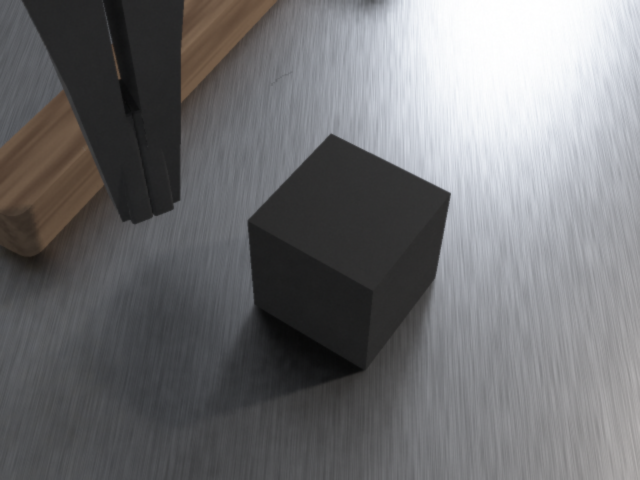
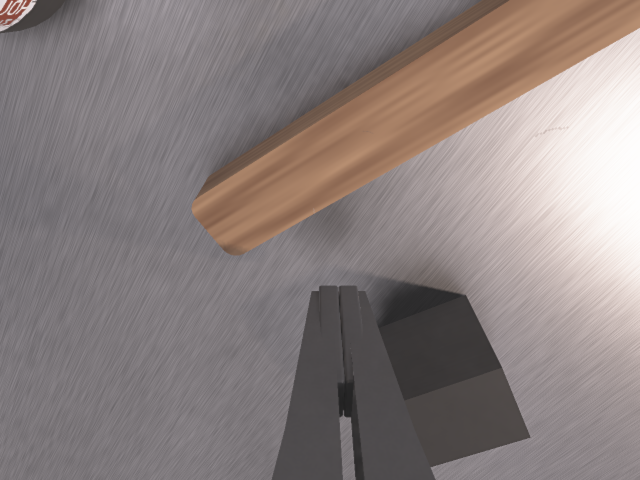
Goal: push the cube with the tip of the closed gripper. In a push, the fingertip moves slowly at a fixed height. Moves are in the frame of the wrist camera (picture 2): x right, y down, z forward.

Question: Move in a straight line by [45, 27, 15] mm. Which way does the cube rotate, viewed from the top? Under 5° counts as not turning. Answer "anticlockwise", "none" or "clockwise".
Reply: clockwise

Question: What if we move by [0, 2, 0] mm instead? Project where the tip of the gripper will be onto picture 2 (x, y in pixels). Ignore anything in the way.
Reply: [337, 306]

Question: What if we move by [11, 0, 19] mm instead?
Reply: [363, 294]
